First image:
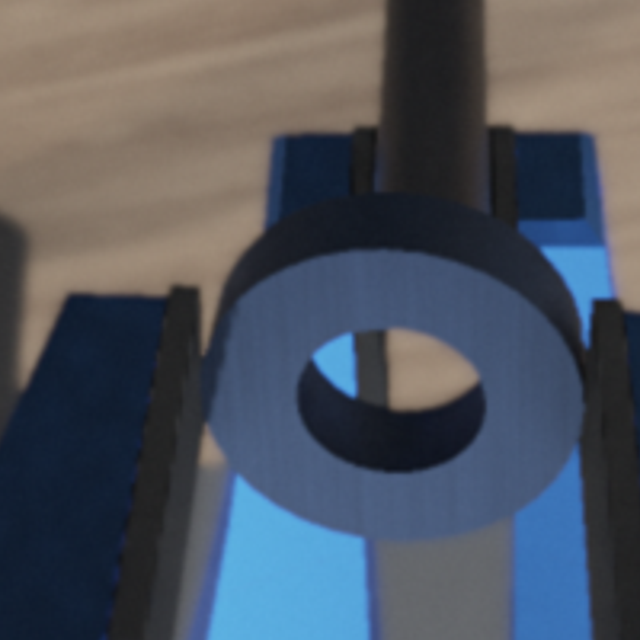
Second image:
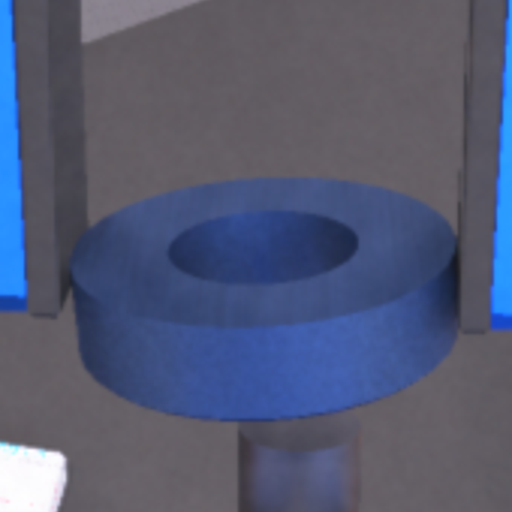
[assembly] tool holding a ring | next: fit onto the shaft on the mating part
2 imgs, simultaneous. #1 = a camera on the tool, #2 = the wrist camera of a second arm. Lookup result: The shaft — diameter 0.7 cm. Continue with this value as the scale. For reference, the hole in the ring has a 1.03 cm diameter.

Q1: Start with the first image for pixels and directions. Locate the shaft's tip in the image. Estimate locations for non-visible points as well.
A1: [431, 257]

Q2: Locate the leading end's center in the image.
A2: [399, 338]

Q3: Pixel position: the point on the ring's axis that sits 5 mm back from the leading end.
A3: [391, 398]

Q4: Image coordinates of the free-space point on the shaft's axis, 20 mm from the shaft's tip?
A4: [427, 493]

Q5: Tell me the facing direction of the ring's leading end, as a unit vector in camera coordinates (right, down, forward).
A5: [0.04, -0.56, 0.83]

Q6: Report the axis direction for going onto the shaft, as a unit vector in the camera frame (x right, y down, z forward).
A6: [-0.02, -0.53, 0.84]

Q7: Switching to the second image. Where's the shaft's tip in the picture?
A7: [299, 424]

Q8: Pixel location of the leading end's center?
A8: [269, 337]

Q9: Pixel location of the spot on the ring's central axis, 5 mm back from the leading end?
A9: [264, 253]

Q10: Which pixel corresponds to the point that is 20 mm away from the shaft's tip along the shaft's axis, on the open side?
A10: [304, 82]

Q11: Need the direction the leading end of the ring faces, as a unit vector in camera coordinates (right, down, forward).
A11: [0.03, 0.88, 0.47]

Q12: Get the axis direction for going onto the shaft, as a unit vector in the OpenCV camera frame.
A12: [-0.04, 0.90, 0.44]

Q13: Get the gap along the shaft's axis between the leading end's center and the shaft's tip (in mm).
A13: 5.9

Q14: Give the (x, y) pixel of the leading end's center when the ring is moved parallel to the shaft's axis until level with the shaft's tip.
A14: [269, 433]

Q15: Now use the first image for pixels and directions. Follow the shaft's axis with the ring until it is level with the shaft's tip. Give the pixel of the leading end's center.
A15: [402, 275]

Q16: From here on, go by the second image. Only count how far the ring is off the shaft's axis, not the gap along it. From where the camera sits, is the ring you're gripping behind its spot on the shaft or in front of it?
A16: In front

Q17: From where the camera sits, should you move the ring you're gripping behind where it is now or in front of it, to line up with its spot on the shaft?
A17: Behind

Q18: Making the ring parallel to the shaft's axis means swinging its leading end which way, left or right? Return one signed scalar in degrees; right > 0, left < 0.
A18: -4

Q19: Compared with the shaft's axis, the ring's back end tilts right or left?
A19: left

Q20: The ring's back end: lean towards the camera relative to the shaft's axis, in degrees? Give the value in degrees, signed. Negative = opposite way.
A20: 2

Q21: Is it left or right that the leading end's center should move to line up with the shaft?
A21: right

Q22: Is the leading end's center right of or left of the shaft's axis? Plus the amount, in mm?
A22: 1.7 mm left

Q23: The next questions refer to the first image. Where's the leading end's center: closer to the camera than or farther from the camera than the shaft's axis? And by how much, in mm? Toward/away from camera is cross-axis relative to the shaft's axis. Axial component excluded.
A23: 1.3 mm farther

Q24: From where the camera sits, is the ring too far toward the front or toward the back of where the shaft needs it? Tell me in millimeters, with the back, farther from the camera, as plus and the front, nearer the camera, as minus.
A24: +1.3 mm
